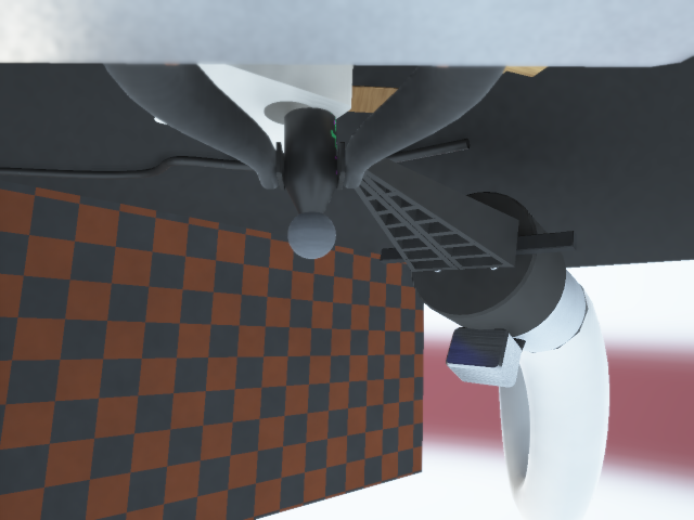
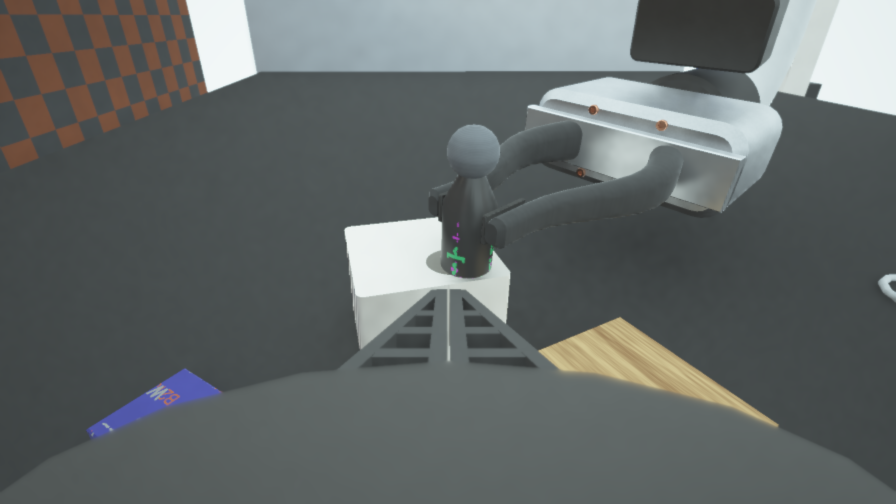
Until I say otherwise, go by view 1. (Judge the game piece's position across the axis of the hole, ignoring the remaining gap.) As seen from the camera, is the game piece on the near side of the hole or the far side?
near

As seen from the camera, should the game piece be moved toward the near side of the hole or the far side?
far

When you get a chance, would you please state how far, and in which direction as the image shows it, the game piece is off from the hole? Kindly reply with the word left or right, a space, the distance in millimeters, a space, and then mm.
right 6.8 mm

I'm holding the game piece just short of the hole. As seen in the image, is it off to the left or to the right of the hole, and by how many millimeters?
To the right, 6.8 mm

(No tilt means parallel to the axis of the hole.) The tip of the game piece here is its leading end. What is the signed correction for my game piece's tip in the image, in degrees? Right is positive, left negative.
4°
